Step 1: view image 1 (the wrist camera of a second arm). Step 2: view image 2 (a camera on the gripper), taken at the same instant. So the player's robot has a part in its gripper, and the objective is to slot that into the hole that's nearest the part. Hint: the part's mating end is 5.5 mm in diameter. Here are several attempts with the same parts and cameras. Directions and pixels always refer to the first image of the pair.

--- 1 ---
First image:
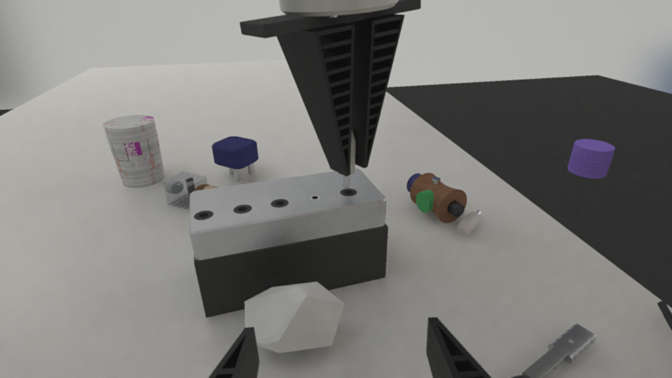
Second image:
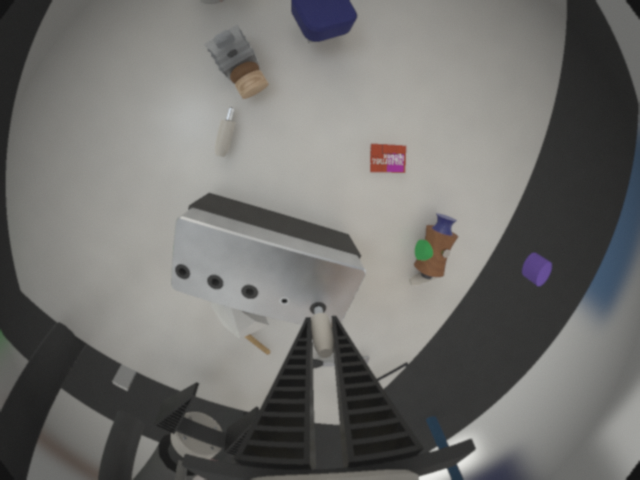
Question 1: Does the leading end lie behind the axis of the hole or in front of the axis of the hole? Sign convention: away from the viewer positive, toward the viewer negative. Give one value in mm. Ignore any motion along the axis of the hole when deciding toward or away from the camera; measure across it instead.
2
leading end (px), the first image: (346, 186)
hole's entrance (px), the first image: (348, 192)
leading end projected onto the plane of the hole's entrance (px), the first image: (346, 191)
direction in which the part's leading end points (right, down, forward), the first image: [0.01, 0.89, 0.46]
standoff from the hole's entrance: 4 mm

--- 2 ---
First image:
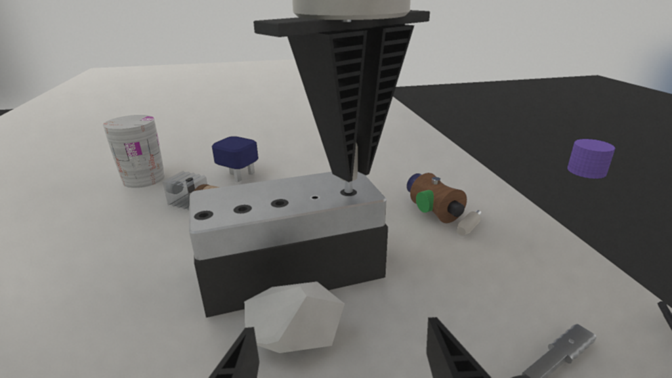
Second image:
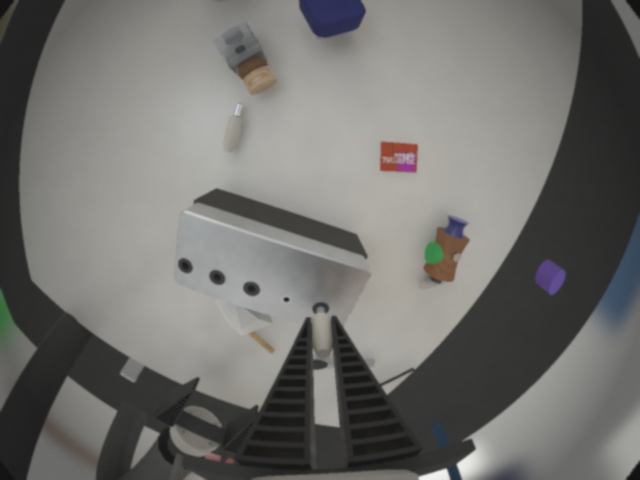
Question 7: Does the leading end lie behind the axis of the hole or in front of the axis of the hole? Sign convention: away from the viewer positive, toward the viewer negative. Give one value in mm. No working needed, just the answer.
0
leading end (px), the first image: (348, 192)
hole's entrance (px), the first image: (348, 192)
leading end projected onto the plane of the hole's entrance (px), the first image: (348, 192)
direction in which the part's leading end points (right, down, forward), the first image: [0.01, 0.89, 0.47]
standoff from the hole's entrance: 0 mm

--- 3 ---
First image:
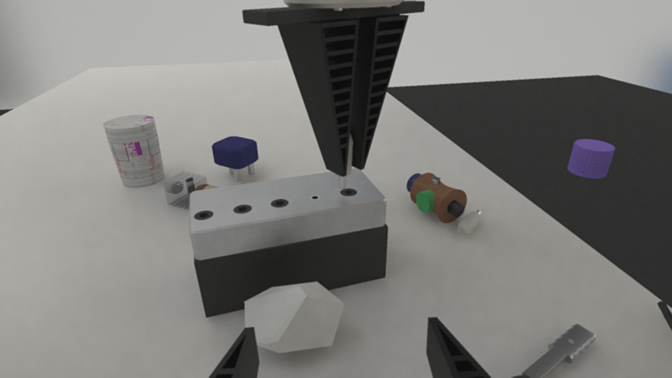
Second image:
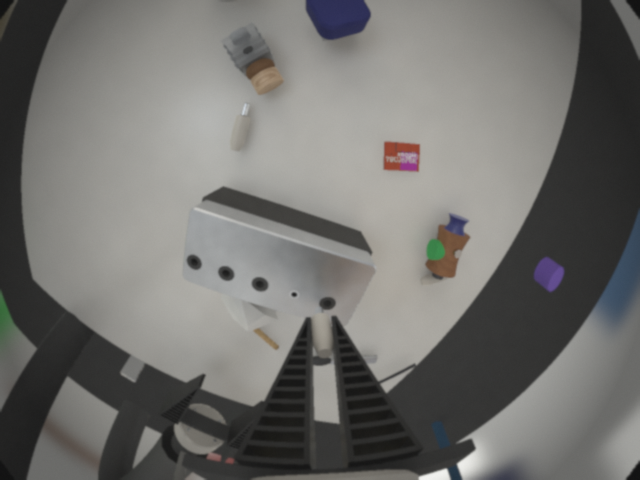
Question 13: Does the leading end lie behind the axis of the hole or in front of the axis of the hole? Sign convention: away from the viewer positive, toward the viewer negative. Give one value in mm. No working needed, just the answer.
-4
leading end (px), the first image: (341, 187)
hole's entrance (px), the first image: (348, 192)
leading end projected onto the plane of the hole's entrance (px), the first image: (341, 195)
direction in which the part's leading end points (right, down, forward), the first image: [-0.03, 0.90, 0.43]
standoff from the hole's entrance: 5 mm
